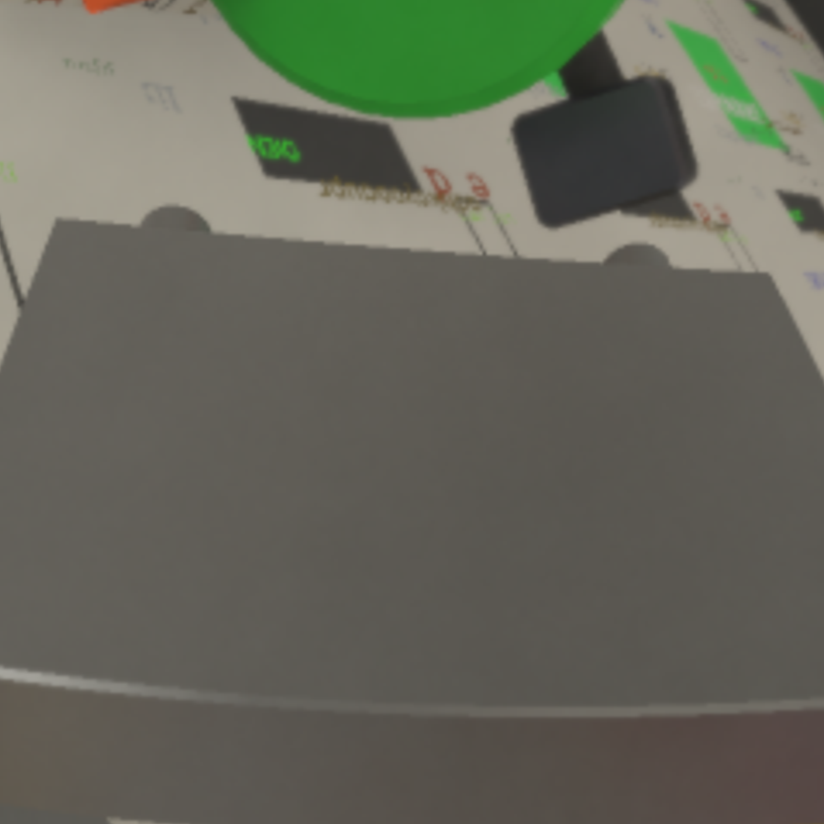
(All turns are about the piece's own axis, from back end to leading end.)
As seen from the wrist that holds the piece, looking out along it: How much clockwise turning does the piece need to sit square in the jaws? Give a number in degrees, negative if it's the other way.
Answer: -9
